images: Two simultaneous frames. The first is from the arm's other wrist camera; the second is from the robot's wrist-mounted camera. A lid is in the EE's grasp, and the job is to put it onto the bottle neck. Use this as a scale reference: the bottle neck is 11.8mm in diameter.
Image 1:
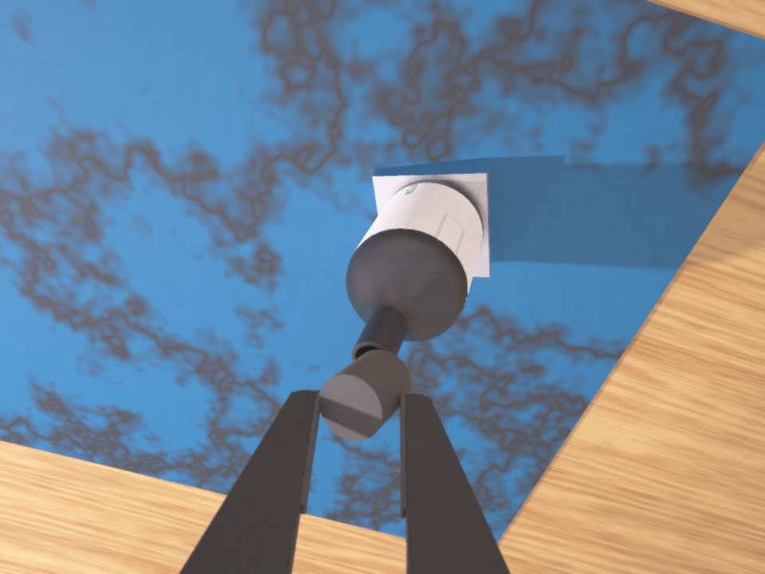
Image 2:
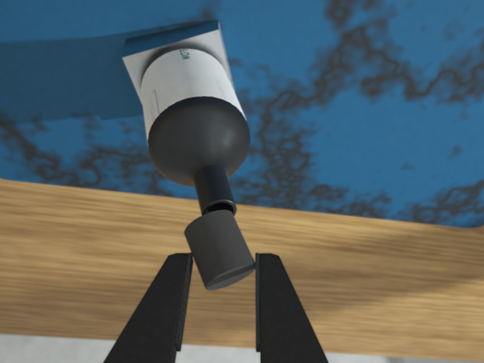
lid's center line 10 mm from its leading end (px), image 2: x=220, y=251
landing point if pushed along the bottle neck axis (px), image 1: x=387, y=367
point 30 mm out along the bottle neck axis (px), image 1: x=333, y=443
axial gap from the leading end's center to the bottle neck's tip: 4.9 mm

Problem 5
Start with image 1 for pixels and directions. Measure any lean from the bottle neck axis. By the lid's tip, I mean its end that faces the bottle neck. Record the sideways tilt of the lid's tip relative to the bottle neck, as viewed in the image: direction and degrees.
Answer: Right, 15°

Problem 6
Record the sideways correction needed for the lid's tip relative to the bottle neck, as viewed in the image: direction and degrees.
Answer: Left, 15°
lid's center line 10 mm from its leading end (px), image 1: x=366, y=393
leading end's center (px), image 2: x=208, y=223
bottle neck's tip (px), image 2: x=219, y=212
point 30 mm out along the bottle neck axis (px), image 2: x=240, y=290

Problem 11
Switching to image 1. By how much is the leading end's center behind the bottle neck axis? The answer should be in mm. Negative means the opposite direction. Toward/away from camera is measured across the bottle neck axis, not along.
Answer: 0.2
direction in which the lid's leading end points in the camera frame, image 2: [-0.40, -0.81, 0.44]
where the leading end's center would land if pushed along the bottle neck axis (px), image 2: x=205, y=212
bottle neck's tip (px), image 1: x=372, y=359

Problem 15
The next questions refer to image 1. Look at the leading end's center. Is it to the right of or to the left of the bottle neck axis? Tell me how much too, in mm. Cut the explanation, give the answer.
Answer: right, 4.7 mm

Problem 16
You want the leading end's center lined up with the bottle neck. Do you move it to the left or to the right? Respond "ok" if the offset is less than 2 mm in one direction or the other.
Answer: left
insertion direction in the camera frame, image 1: [0.27, -0.53, 0.80]

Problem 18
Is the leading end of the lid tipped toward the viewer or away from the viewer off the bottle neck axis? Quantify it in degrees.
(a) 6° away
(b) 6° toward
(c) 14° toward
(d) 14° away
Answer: d

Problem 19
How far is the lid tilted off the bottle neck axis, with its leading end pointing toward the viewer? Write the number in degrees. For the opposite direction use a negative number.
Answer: -14
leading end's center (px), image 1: x=382, y=379
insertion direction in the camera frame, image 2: [-0.24, -0.66, 0.71]
